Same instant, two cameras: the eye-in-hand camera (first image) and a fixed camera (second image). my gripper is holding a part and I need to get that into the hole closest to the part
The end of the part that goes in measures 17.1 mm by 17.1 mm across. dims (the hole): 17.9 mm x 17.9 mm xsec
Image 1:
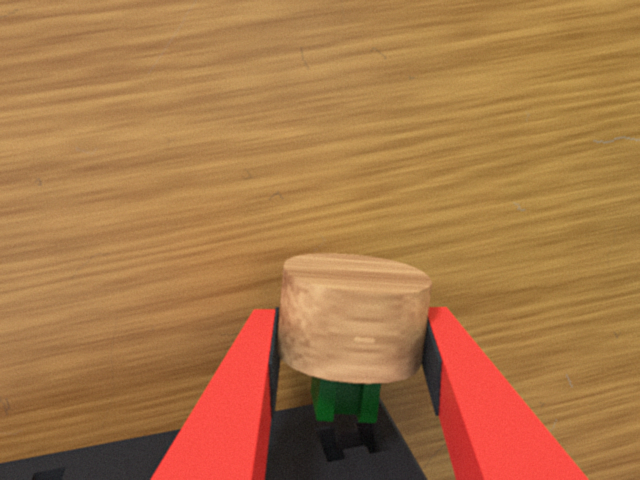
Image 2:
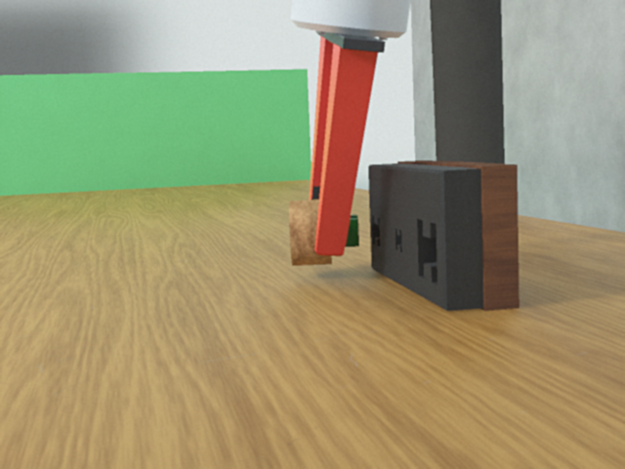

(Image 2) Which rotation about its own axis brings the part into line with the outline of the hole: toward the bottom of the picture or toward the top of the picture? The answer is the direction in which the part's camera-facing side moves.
up

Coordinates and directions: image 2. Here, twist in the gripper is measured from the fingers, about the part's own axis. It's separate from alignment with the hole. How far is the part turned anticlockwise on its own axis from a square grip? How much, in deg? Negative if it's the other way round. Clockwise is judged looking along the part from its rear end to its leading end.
6.3

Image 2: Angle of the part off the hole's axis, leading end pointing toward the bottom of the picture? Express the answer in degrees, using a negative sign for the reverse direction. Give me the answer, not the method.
1.1

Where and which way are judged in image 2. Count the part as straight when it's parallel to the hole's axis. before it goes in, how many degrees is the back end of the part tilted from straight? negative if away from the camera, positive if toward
-11.8°

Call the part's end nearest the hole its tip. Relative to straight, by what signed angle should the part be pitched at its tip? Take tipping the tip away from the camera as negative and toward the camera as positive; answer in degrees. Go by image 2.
-11.8°

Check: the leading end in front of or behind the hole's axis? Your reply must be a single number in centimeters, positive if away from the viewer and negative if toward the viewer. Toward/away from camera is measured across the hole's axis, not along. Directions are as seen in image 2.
-0.2

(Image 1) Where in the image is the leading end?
(342, 408)

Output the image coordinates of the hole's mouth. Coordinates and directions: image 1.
(351, 438)

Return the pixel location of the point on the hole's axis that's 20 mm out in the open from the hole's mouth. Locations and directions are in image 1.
(344, 378)

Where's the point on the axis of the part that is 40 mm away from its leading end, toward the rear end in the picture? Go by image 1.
(356, 277)

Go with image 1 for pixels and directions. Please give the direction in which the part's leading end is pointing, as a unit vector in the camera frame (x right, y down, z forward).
[-0.09, 0.97, 0.21]

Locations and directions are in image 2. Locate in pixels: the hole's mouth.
(375, 231)

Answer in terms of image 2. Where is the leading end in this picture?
(358, 230)

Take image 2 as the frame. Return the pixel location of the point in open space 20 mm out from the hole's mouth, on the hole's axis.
(344, 233)

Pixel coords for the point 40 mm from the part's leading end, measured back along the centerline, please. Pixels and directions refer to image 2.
(293, 233)

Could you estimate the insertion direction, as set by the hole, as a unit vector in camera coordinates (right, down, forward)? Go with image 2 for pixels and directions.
[0.98, -0.06, 0.18]

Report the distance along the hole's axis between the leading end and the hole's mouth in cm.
1.1 cm

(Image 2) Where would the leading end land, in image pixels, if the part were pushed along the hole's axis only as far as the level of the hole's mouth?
(376, 229)

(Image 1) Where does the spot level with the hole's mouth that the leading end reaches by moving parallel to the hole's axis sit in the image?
(345, 442)

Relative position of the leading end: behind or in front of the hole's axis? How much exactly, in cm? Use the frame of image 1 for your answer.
in front, 0.2 cm

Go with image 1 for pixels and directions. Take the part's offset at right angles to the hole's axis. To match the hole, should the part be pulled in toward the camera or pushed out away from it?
Pushed out

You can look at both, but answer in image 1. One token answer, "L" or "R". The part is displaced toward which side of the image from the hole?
L
